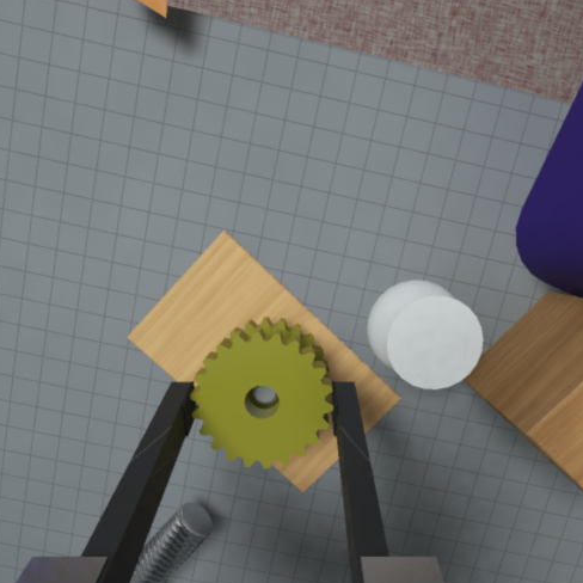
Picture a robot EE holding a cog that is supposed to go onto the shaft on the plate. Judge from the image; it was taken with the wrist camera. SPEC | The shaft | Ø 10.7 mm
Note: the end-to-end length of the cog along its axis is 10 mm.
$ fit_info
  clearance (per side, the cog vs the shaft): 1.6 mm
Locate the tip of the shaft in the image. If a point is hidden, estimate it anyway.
(265, 393)

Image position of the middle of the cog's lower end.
(264, 393)

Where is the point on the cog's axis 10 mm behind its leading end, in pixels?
(262, 401)

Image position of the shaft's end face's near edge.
(267, 384)

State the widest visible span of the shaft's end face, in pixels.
19

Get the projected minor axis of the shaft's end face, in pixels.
18

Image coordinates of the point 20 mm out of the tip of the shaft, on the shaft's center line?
(261, 410)

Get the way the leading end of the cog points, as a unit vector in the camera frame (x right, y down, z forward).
[0.00, -0.17, 0.99]

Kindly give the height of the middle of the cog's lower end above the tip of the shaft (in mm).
2.3

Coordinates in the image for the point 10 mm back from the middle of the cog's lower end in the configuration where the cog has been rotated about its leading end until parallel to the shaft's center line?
(262, 401)

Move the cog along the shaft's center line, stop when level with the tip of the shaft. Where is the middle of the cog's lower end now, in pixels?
(264, 391)

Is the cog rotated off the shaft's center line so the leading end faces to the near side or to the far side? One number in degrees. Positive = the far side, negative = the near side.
-0.1

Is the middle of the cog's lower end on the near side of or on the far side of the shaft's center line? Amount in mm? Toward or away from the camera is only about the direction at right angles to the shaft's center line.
0.6 mm to the near side

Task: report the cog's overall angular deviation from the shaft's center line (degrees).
0.2
